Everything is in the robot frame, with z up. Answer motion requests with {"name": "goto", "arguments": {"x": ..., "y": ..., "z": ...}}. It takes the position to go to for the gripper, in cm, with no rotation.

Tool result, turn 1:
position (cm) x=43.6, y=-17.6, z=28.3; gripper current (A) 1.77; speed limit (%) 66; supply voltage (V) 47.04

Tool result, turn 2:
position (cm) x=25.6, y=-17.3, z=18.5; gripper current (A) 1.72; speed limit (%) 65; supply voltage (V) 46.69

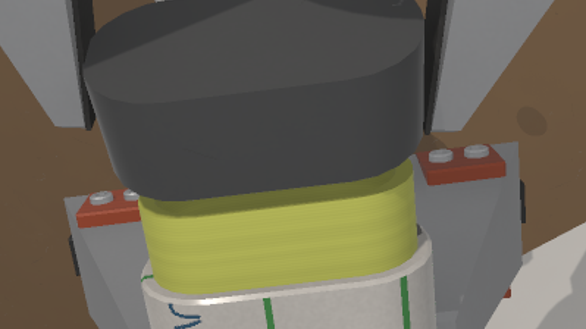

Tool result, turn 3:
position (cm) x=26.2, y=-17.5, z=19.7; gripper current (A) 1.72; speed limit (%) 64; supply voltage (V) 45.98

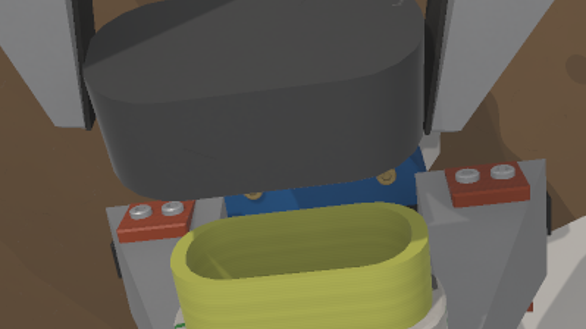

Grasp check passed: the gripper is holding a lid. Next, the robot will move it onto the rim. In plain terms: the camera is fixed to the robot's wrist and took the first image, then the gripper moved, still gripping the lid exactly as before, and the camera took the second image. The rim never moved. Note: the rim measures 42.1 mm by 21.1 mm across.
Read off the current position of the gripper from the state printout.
x=26.2, y=-17.5, z=19.7
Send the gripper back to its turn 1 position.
{"name": "goto", "arguments": {"x": 43.6, "y": -17.6, "z": 28.3}}
